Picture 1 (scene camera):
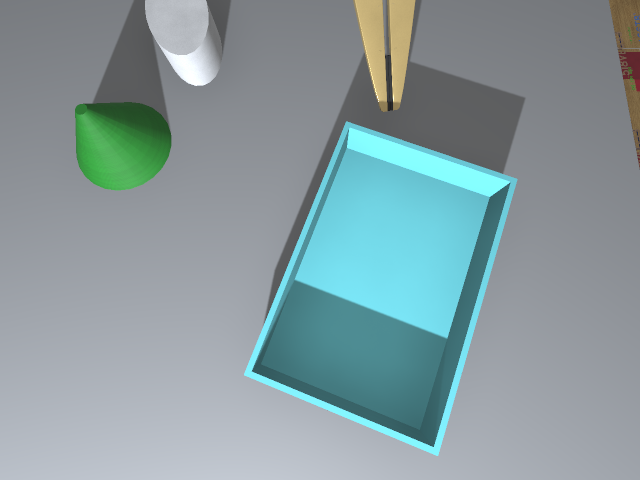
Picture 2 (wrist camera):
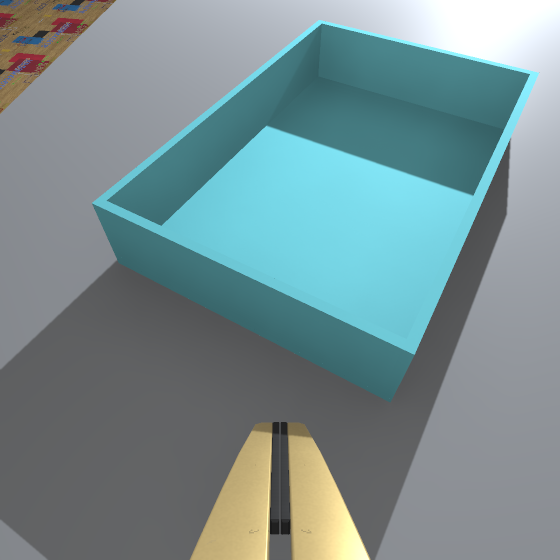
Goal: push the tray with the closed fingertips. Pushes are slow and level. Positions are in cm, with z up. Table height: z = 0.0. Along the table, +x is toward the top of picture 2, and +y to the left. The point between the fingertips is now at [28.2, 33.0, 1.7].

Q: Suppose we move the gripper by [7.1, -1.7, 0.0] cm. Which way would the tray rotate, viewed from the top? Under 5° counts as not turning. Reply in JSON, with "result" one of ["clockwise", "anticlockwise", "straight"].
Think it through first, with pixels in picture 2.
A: The push goes from [279, 427] to [320, 256].
In picture 2, it goes mostly up.
The center of mass is at [343, 172]. Projected to the push's height, it's at [344, 163].
The push's line passes through the center of mass.
Pushing up, through the center of mass, slides it with almost no turn.
Answer: {"result": "straight"}
